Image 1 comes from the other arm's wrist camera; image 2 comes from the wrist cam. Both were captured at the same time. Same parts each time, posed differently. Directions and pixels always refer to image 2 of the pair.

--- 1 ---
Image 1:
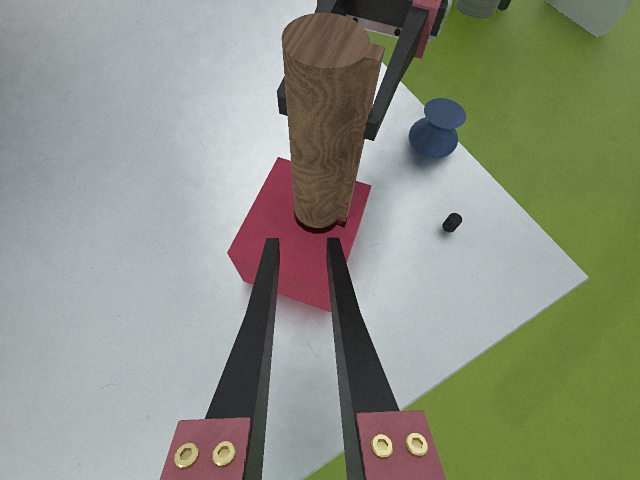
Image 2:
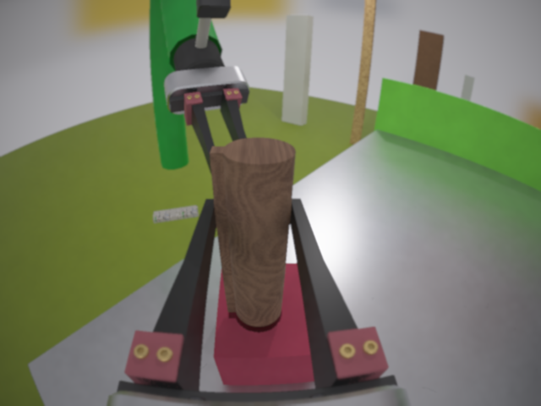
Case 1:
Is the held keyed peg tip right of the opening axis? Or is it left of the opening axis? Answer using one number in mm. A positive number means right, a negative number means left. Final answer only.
0.0
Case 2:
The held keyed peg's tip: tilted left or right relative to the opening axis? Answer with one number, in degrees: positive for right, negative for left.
0
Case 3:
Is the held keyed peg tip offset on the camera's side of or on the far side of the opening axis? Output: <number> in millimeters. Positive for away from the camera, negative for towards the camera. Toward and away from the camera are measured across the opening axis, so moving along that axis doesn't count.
0.0

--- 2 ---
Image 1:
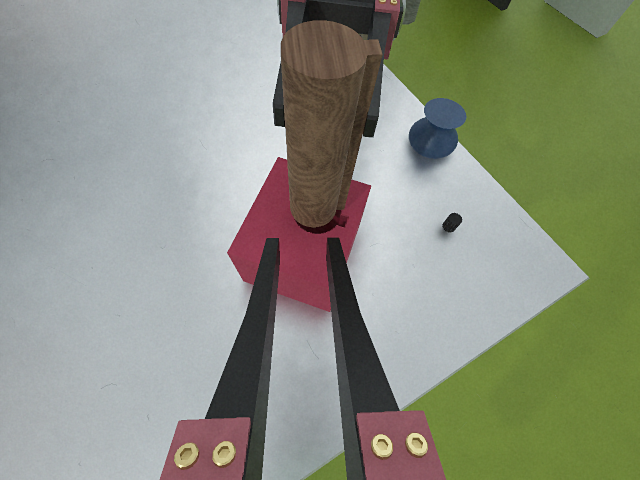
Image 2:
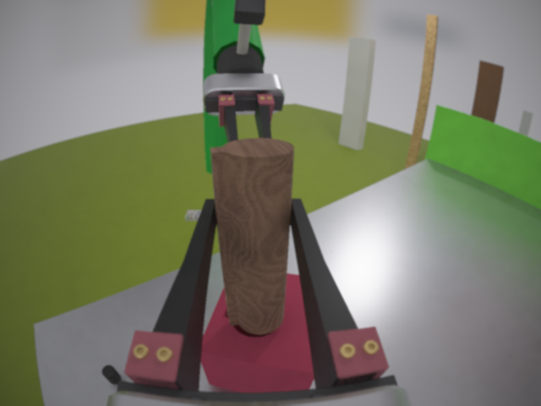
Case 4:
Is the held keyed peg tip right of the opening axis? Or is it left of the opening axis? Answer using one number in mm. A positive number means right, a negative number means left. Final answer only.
4.1
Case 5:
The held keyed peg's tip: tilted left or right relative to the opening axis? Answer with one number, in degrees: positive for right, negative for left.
1
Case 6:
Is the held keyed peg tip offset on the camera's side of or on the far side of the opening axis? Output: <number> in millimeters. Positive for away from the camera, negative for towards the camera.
-1.9

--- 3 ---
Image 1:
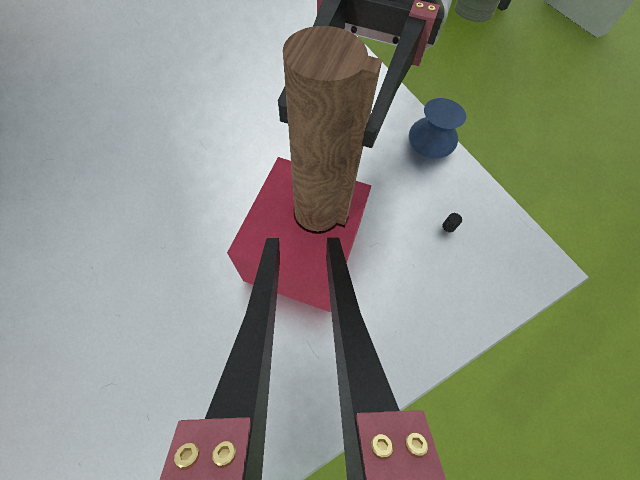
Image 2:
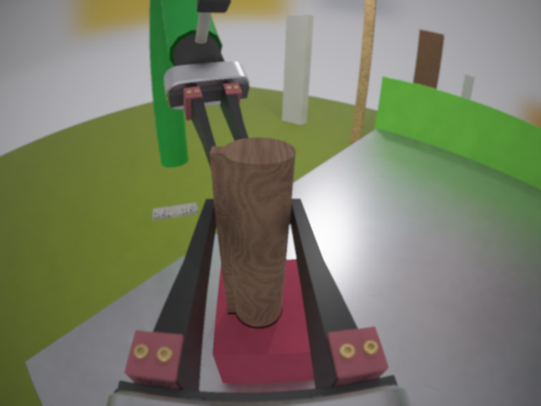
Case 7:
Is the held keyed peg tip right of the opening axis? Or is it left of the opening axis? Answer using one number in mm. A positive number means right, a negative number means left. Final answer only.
0.0
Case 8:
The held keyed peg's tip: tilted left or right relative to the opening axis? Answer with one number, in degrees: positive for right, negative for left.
0
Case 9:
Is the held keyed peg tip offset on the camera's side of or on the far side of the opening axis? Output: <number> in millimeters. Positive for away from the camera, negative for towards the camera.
0.0

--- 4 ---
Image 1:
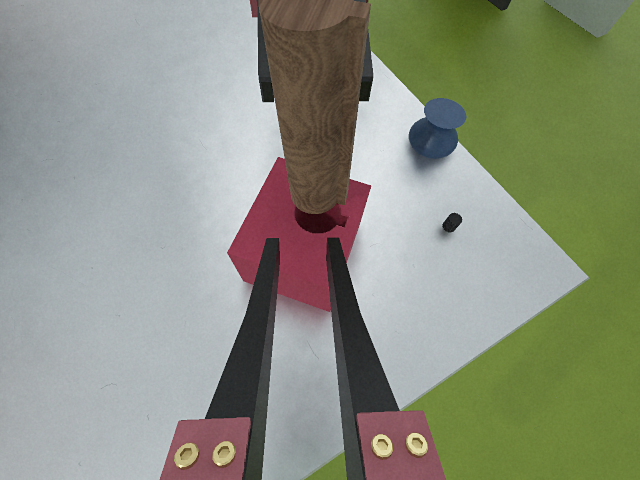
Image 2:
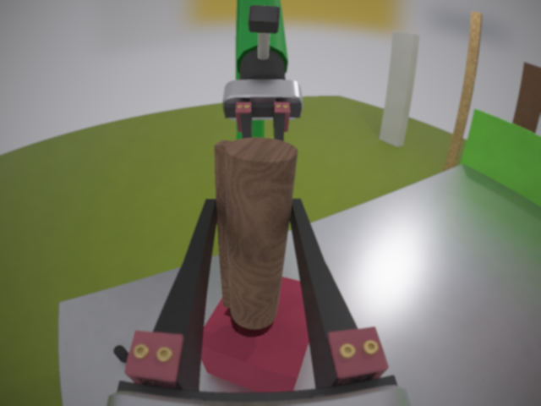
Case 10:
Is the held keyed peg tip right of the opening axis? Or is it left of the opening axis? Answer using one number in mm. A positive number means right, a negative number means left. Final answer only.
2.2
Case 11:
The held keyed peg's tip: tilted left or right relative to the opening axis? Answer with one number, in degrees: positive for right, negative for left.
-3
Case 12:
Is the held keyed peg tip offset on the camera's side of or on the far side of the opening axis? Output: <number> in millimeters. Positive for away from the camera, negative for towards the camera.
-5.8

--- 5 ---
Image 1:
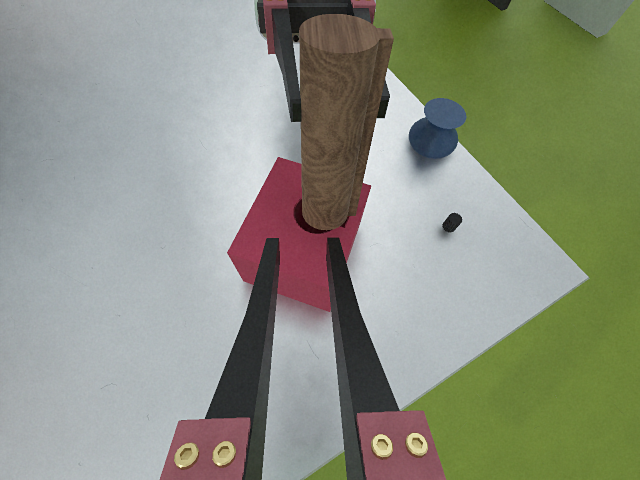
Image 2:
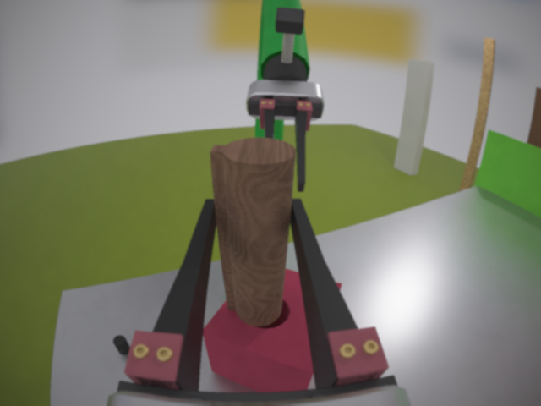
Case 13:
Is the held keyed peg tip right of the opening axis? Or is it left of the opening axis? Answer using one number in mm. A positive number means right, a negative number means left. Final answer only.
-6.6
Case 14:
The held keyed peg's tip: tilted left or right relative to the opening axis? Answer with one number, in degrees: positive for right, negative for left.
1
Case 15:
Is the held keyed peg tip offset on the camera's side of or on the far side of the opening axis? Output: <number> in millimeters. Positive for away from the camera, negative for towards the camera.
0.7
